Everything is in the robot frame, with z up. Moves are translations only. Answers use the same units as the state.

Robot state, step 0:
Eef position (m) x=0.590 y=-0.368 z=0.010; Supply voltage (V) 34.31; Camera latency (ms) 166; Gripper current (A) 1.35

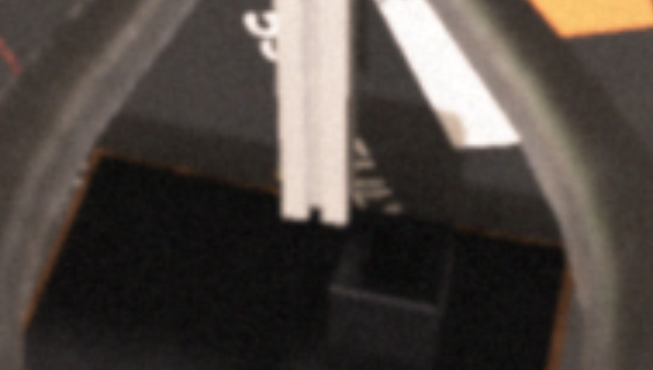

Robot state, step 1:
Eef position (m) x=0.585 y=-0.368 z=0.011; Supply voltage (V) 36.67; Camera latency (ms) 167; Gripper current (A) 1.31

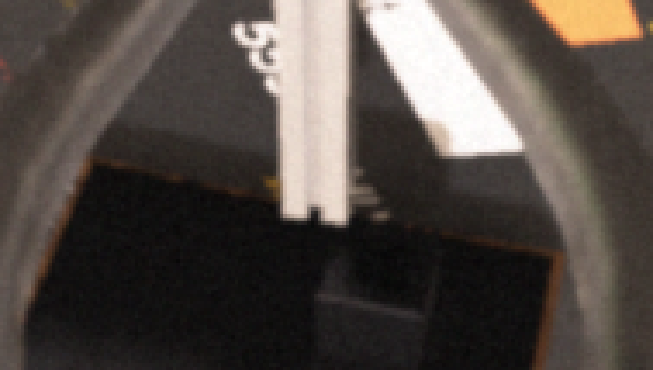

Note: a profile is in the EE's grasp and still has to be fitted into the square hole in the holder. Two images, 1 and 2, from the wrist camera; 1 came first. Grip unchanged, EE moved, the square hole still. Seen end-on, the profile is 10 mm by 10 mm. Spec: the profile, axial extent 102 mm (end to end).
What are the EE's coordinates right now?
x=0.585 y=-0.368 z=0.011
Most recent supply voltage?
36.67 V
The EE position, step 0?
x=0.590 y=-0.368 z=0.010
